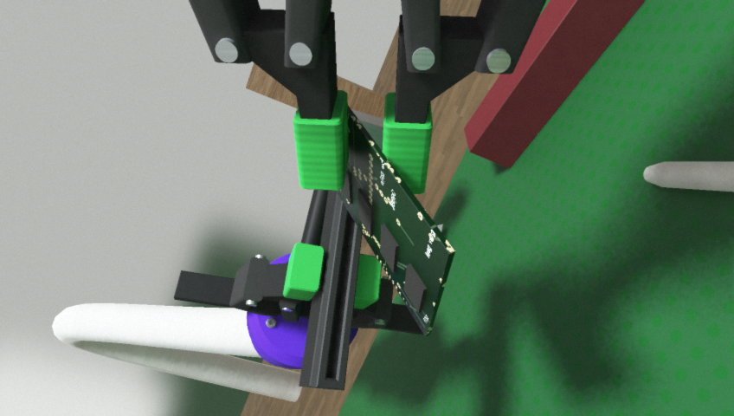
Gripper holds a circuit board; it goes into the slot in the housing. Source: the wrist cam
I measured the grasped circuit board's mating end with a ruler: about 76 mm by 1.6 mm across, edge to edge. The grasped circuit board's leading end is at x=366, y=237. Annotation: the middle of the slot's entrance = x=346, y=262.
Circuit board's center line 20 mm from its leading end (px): x=366, y=201
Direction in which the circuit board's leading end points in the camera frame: [-0.01, 0.58, 0.81]
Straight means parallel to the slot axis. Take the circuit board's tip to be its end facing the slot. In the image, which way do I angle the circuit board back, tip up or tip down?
Tip up
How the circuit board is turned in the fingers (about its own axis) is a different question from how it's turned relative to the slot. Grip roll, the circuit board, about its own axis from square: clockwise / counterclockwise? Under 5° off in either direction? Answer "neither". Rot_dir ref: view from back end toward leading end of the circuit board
Counterclockwise
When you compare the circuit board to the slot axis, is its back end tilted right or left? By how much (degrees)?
20.9° left
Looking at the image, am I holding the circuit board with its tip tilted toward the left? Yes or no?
No
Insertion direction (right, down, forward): [-0.38, 0.32, 0.87]
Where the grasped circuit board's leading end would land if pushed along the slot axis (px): x=351, y=248
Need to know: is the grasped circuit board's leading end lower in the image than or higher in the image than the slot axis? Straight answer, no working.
Higher
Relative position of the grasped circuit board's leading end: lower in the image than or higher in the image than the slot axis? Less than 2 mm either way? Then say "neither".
Higher
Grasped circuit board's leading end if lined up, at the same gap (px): x=361, y=252
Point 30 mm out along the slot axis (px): x=379, y=240
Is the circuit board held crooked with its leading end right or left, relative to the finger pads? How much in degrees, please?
0.0°
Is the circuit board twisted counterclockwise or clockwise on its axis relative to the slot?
Counterclockwise
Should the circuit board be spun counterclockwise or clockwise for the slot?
Clockwise
